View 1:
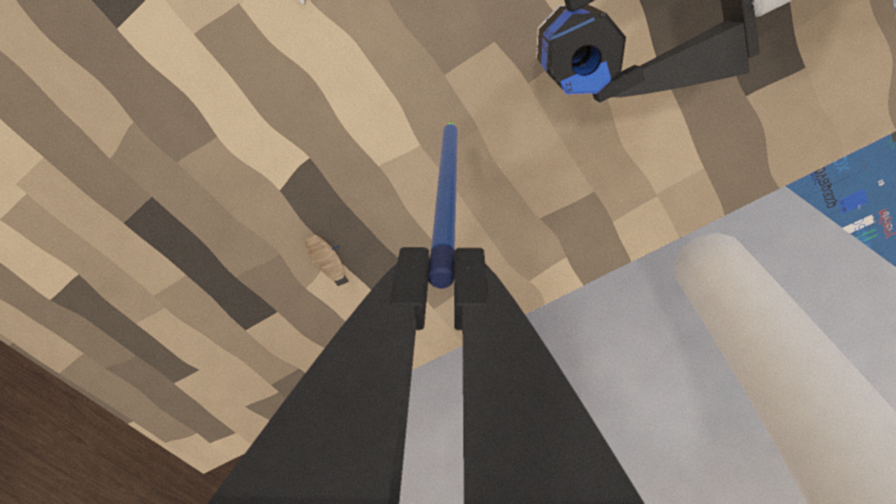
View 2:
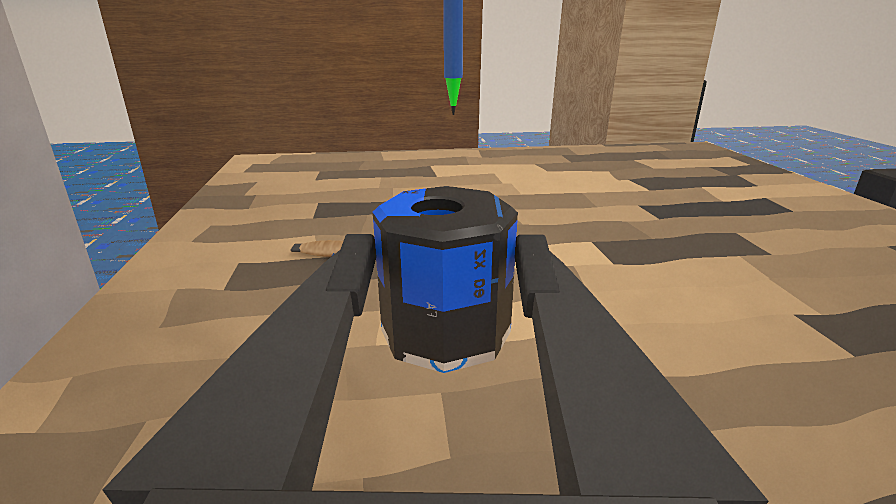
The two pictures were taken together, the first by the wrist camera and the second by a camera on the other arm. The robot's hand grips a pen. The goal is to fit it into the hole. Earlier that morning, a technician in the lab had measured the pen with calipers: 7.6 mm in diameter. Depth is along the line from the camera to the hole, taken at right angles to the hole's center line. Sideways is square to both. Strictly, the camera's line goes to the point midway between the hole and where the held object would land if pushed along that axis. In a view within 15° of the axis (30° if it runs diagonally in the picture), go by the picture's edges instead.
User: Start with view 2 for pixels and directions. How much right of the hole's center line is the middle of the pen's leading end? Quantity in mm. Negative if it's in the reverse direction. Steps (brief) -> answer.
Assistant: Leading end at [453, 114], hole at [436, 205]
Gap along the axis ≈ 13.0 mm
Pushed straight in, it lands at [453, 145]
Its miss has a component of 16.5 px right
Scale that way ≈ 2.77 px/mm
Offset = 16.5 / 2.77 = 6.0 mm
Final answer: 6.0

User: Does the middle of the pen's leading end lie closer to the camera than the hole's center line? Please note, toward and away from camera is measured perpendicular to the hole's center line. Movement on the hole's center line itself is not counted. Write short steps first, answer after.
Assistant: View 2: leading end at [453, 114], hole at [436, 205]
View 1: leading end at [451, 122], hole at [586, 61]
Let g be the gap along the axis, d the offset away from view 2's camera, and s the offset to the right in view 2
s ≈ 6.0 mm
In view 2 it looks 37.6 mm out along the axis: 0.94 g + 0.34 d - 0.01 s = 37.6
In view 1 it looks 65.4 mm across the axis (down is positive): 0.9 d - 0.43 s = 65.4
Solving: g = 12.7 mm, d = 75.5 mm
Final answer: no

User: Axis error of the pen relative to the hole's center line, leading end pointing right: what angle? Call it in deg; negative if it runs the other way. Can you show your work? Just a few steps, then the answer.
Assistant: Leading end at [453, 114]
30 mm back along its center line: [453, 36]
If it were straight, that would be at [453, 36]
The difference has a component of 0.1 px left
At about 2.54 px/mm, that's 0.1 / 2.54 = 0.0 mm
Its rear end leans asin(0.0 / 30) = 0° that way
Final answer: 0
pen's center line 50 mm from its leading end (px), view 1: [448, 157]
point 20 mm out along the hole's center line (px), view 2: [435, 136]
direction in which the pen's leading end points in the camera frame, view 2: [0.01, 0.91, 0.42]
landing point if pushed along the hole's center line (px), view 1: [451, 114]
